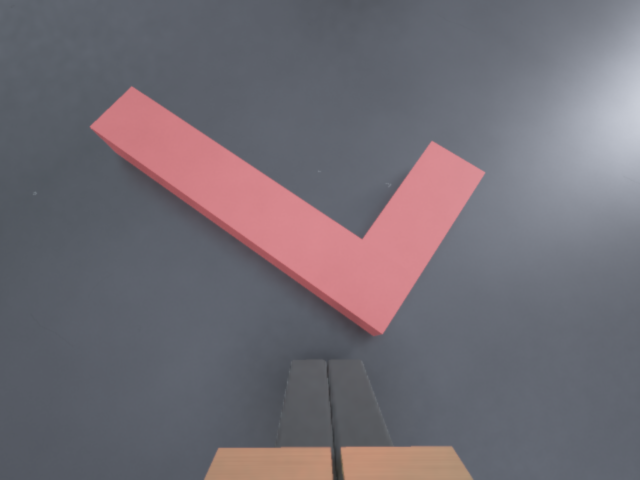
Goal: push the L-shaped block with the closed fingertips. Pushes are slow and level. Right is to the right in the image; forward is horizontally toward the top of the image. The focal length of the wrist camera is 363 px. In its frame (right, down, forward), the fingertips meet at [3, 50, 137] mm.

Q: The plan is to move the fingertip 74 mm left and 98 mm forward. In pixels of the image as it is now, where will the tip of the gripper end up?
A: [162, 141]

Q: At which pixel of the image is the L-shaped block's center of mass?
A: [294, 209]

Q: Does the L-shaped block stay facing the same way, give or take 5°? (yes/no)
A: no

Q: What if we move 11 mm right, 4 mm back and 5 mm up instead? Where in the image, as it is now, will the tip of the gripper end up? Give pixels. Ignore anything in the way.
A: [357, 383]

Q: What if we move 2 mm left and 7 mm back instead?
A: [321, 392]

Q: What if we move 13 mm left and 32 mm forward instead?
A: [293, 287]

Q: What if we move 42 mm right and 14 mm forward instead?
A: [434, 333]

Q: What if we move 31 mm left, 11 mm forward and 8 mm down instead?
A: [250, 343]

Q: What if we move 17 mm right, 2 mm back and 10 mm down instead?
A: [368, 375]
